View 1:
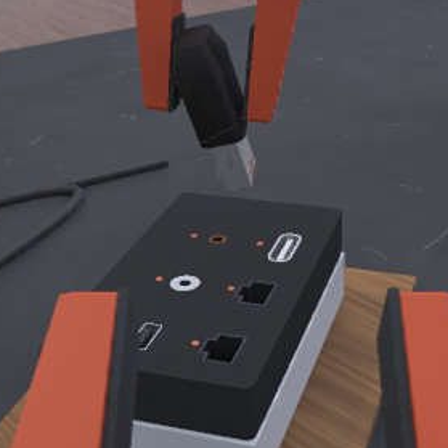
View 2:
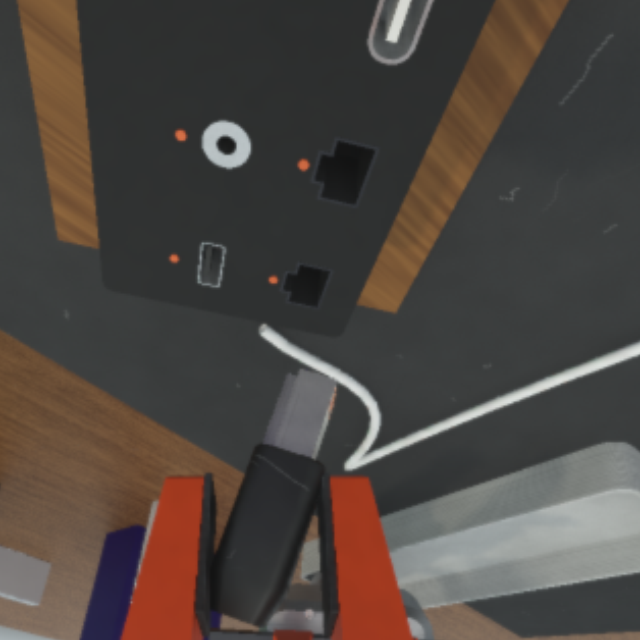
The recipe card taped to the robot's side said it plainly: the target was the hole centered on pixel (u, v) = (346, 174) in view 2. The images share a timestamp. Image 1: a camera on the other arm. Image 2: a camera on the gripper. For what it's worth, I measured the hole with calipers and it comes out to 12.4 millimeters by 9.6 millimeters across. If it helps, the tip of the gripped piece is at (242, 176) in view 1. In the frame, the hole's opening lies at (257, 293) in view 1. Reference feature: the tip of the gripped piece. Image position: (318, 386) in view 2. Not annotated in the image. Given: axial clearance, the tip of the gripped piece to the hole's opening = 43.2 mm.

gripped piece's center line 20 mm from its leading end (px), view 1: (219, 114)
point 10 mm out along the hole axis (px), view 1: (257, 264)
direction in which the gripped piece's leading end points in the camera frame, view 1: [0.27, 0.73, 0.63]
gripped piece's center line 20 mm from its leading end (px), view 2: (281, 490)
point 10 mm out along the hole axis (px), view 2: (344, 208)
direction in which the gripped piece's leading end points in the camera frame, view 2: [0.33, -0.91, 0.25]
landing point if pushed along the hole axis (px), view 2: (331, 220)
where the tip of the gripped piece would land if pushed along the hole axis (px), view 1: (247, 312)
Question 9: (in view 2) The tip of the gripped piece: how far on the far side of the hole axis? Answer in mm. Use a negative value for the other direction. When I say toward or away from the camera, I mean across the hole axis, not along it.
10.9
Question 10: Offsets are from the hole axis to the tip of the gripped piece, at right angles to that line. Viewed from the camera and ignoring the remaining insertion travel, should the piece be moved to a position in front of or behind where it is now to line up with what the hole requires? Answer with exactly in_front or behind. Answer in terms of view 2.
in_front
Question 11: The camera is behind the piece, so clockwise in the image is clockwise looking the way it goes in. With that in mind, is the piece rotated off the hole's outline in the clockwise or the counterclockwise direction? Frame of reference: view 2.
It's rotated off in the counterclockwise direction.
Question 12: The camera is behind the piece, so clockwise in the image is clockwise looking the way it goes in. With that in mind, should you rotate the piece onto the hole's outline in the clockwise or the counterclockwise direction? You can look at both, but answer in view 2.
Rotate it in the clockwise direction.
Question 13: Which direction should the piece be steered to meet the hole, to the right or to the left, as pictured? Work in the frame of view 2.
It should be steered to the right.
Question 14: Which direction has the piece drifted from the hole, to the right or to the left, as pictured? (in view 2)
It has drifted to the left.
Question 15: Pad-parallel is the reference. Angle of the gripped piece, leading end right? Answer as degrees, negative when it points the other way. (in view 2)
19
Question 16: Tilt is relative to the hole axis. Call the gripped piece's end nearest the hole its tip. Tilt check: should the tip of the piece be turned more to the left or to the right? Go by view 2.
left
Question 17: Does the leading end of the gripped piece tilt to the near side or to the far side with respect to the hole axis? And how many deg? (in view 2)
12° to the near side
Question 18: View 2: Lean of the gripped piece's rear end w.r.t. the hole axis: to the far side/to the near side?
far side
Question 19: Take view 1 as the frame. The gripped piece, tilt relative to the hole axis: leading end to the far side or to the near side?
far side
